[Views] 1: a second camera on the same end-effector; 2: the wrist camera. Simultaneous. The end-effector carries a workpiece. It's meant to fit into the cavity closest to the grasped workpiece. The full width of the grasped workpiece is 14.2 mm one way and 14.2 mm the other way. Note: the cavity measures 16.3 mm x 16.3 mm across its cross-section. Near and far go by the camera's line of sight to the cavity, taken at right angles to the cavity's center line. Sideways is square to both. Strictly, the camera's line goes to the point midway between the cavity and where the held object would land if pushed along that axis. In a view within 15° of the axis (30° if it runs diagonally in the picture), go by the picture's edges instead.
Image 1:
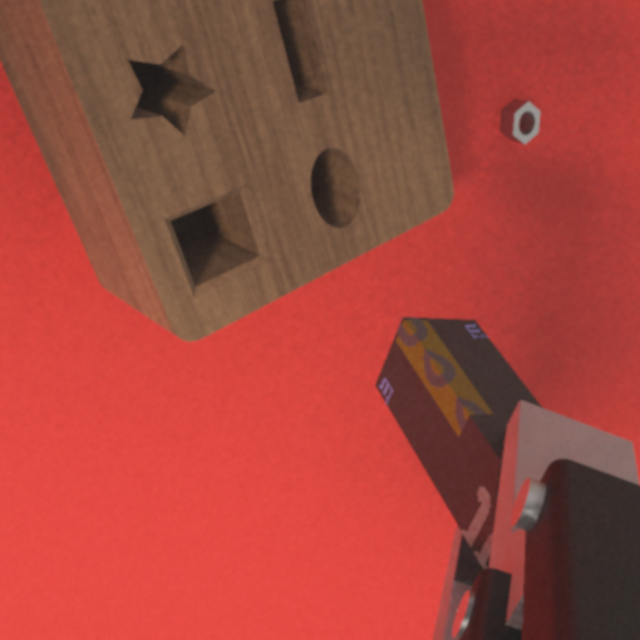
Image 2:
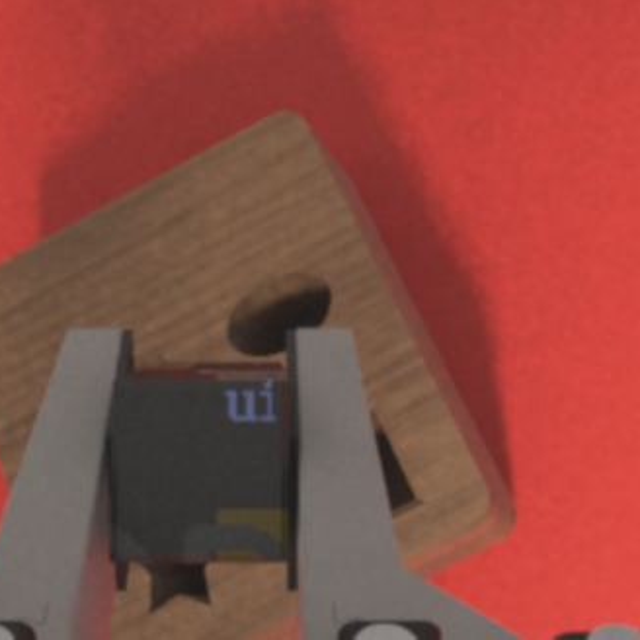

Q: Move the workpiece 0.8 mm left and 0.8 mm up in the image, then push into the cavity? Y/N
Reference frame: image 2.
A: No. Swing the workpiece's rear end 17° left and 12° up in the image, pivoting on its tip. Twist it 26° counterclockwise, as seen from its rear end. Then make that move, and guide it straight in.
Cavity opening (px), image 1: (221, 240)
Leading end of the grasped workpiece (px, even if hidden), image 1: (424, 349)
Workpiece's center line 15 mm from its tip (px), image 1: (462, 406)
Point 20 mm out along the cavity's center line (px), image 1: (272, 266)
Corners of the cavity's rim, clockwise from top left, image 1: (173, 222), (243, 192), (264, 257), (198, 289)
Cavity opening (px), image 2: (350, 473)
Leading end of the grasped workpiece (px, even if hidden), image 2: (222, 421)
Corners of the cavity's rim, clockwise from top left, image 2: (288, 450), (372, 407), (414, 497), (327, 541)
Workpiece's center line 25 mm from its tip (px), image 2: (214, 439)
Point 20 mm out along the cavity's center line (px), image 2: (319, 460)
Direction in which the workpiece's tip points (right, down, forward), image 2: [0.00, 0.16, 0.99]
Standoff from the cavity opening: 68.1 mm
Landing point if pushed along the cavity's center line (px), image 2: (355, 478)
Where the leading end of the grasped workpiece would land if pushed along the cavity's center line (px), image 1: (217, 244)
